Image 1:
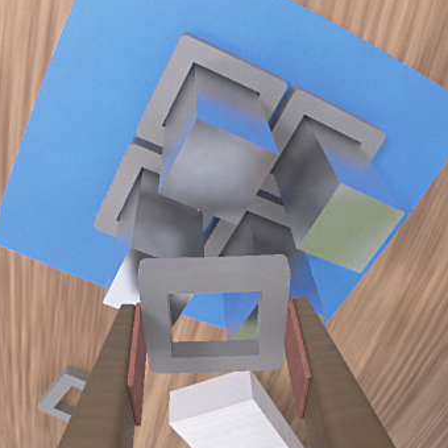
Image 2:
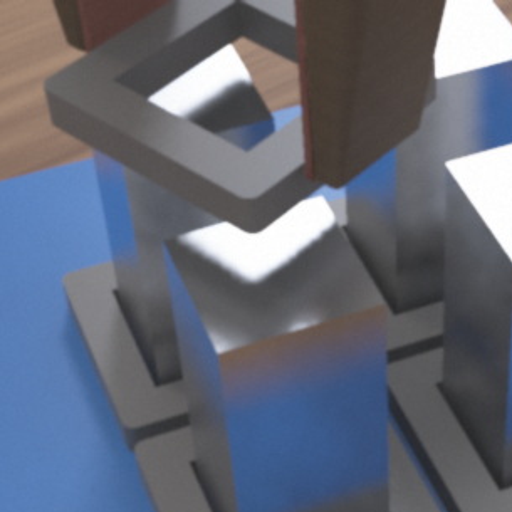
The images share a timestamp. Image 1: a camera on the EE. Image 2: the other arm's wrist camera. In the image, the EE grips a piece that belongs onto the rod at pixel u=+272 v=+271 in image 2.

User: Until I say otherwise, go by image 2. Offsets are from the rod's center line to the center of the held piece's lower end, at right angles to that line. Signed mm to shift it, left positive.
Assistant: -1.1 mm
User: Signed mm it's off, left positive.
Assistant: 1.1 mm
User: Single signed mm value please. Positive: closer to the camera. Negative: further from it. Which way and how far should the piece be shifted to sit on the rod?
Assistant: 19.6
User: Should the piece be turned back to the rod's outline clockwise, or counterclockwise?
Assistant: clockwise
